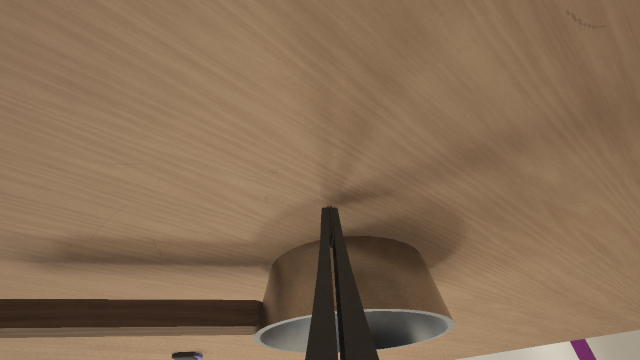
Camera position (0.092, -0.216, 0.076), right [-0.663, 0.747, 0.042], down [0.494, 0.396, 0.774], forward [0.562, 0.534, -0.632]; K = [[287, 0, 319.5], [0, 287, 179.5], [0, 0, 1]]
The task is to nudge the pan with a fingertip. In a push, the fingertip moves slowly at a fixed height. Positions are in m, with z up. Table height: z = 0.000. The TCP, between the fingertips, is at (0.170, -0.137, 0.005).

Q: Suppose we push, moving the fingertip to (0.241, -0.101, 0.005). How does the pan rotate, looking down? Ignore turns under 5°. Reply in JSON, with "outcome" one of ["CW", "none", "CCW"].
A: {"outcome": "CCW"}

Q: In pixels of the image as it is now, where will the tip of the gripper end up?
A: (296, 277)

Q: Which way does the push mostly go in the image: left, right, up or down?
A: down

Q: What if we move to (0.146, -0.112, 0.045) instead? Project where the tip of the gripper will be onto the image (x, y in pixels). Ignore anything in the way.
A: (430, 300)

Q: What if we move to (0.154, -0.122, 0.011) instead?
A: (378, 219)
